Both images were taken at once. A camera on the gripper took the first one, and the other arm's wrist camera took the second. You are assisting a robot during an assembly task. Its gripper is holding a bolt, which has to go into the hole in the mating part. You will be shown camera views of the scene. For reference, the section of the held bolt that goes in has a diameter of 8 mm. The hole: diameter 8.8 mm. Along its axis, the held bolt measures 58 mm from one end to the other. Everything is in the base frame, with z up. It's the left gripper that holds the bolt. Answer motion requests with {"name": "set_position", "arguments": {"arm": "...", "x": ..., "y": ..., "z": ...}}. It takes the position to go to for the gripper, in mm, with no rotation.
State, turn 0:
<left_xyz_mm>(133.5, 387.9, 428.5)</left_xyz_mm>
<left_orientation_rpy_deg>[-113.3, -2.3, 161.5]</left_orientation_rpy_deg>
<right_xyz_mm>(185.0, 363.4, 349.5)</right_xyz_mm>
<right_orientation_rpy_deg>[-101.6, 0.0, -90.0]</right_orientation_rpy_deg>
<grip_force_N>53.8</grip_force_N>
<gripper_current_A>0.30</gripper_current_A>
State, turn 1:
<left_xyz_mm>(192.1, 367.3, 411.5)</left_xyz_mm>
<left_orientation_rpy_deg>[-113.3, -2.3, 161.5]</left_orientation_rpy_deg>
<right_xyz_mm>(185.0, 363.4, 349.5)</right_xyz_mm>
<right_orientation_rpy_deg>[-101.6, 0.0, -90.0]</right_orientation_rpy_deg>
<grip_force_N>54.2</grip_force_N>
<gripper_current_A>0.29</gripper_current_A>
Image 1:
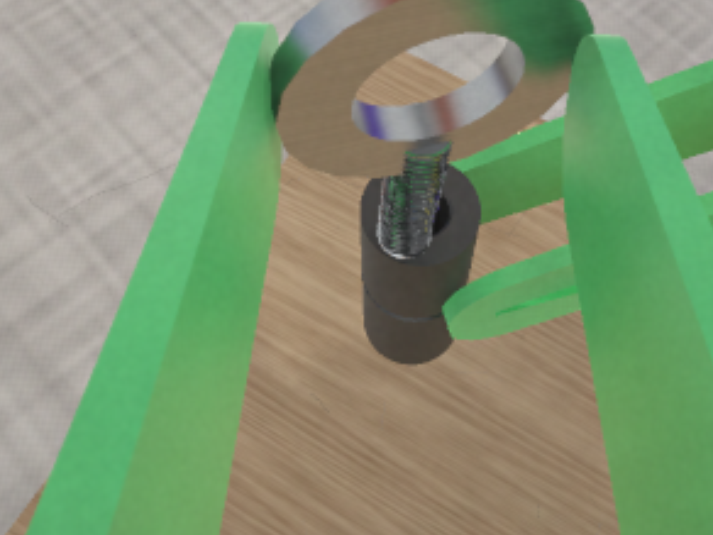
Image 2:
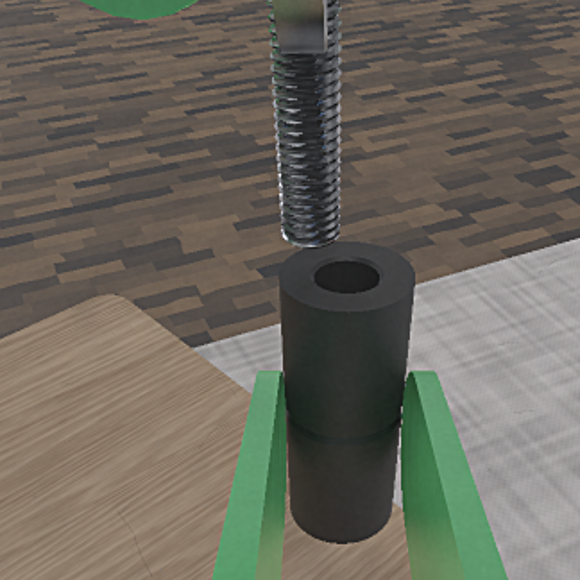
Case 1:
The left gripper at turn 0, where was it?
(133.5, 387.9, 428.5)
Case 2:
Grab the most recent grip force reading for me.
54.2 N
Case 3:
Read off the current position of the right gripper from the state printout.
(185.0, 363.4, 349.5)
